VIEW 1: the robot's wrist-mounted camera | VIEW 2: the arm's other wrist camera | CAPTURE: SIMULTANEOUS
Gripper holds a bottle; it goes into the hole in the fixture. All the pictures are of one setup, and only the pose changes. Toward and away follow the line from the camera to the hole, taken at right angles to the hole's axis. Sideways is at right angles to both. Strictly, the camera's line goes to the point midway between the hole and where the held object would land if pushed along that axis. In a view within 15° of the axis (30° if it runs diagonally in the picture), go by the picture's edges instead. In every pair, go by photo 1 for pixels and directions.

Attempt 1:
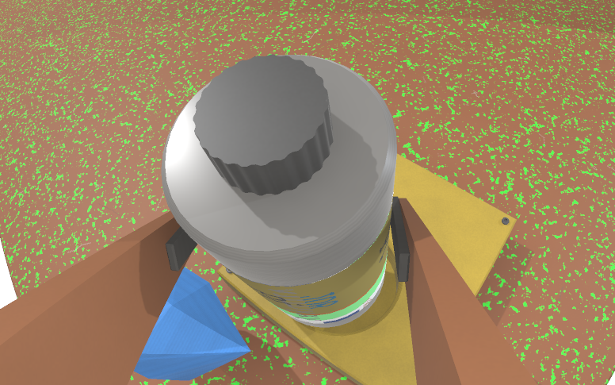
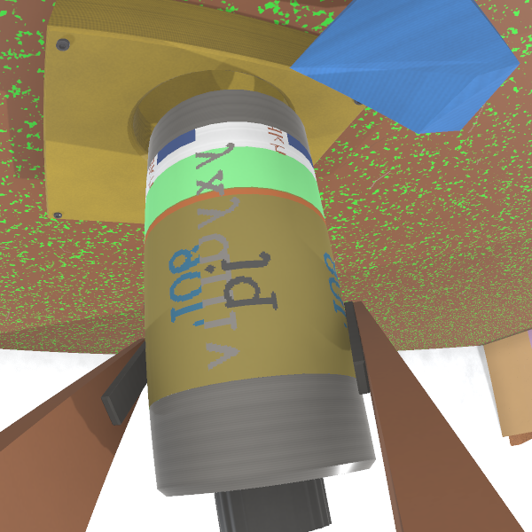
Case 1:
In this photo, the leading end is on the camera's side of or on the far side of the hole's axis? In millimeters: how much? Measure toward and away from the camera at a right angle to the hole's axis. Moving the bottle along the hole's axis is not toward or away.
Camera's side, 0.5 mm
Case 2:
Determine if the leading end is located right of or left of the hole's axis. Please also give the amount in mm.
Left, 6.1 mm
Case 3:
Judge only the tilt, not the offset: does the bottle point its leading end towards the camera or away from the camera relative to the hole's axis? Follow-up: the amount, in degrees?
Away, 6°
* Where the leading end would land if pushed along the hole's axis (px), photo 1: (326, 276)

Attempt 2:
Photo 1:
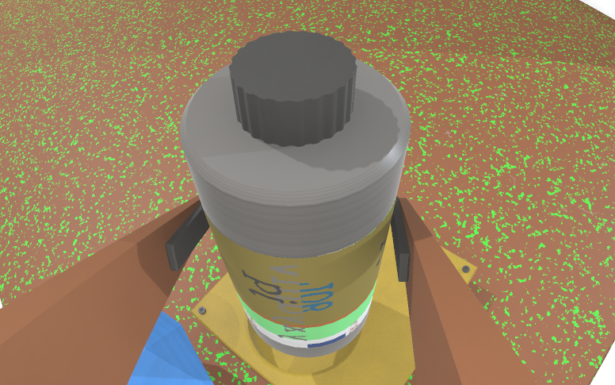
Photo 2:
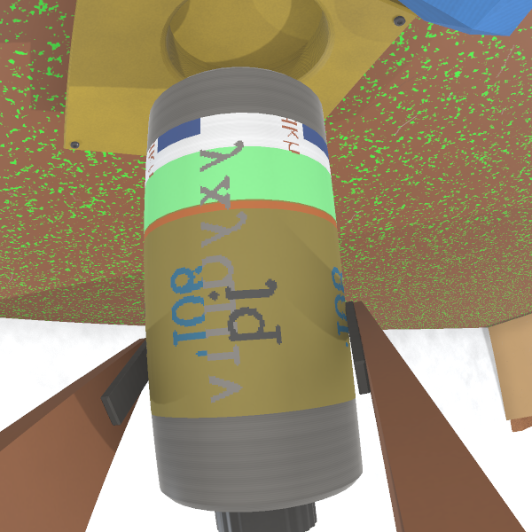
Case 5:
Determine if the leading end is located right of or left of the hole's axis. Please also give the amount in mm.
Right, 5.4 mm
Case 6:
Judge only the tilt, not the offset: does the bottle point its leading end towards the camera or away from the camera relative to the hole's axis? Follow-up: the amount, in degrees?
Towards, 4°
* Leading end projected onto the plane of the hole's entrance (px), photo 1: (313, 318)

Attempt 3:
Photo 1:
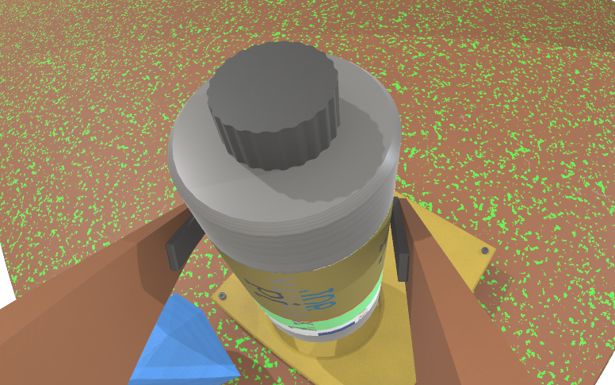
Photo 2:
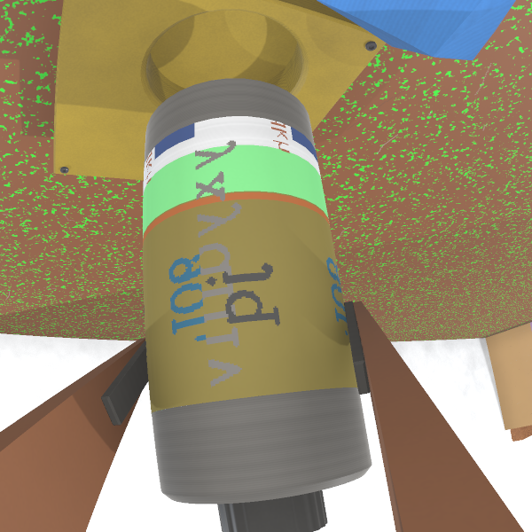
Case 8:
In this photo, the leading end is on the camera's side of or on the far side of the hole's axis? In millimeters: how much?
0.0 mm
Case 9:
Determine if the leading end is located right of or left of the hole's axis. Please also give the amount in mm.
0.0 mm
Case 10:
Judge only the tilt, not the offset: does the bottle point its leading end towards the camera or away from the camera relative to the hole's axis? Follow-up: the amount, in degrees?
0°
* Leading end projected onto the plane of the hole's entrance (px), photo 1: (323, 301)

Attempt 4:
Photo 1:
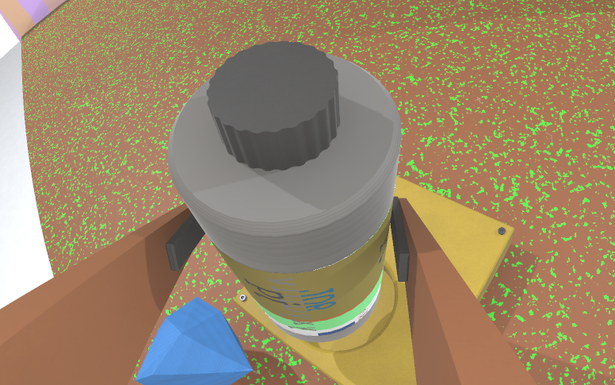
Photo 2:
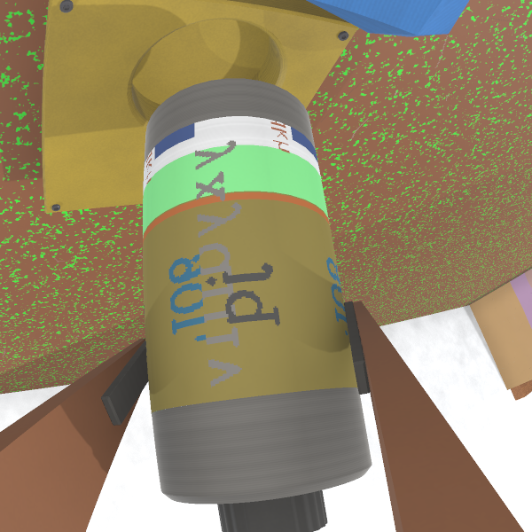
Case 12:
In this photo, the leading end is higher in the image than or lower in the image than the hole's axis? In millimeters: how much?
Lower, 4.0 mm
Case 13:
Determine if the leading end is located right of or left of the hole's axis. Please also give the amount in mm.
Left, 1.4 mm
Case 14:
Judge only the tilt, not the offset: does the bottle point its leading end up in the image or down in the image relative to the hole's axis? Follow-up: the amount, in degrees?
Up, 1°
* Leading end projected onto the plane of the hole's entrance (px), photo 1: (335, 302)
